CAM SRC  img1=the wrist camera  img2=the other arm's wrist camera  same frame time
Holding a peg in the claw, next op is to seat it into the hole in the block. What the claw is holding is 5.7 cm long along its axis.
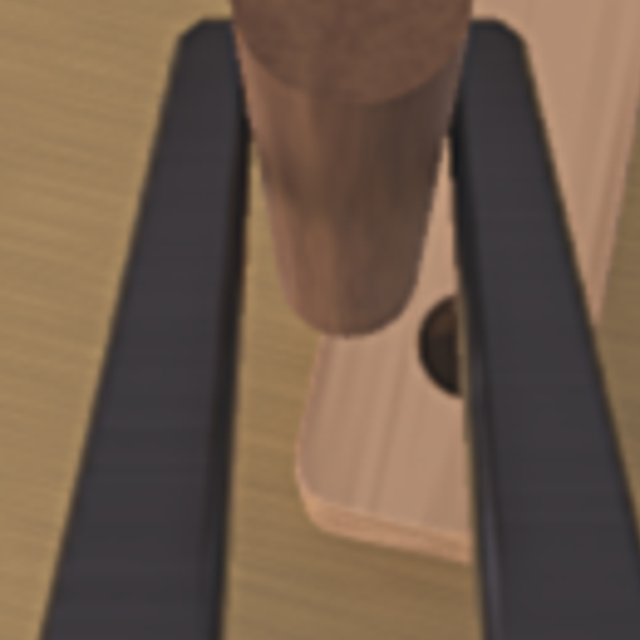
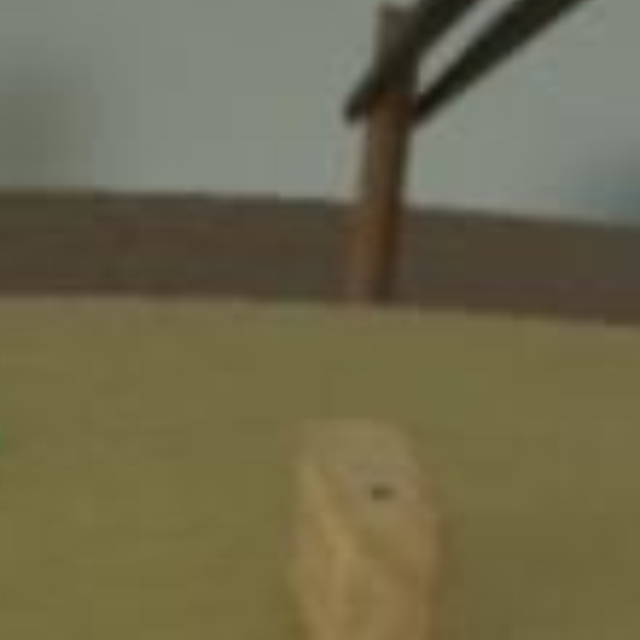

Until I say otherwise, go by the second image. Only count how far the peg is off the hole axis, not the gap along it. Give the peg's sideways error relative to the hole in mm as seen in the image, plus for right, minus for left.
-8.8 mm
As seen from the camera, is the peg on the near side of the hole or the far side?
near
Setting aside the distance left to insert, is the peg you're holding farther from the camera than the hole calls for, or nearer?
Nearer
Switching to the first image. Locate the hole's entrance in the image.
(472, 344)
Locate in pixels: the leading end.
(348, 268)
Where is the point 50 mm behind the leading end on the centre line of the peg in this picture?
(351, 40)
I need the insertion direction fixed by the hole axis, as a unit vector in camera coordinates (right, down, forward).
[0.00, 0.28, 0.96]
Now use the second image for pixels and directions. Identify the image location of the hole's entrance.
(390, 492)
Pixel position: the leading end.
(368, 295)
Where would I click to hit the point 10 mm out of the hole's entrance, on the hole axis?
(396, 447)
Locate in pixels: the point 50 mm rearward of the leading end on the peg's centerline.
(399, 42)
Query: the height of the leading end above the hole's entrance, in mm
42.9 mm
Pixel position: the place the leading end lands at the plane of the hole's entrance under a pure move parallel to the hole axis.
(346, 498)
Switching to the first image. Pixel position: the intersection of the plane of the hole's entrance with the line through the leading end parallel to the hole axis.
(347, 360)
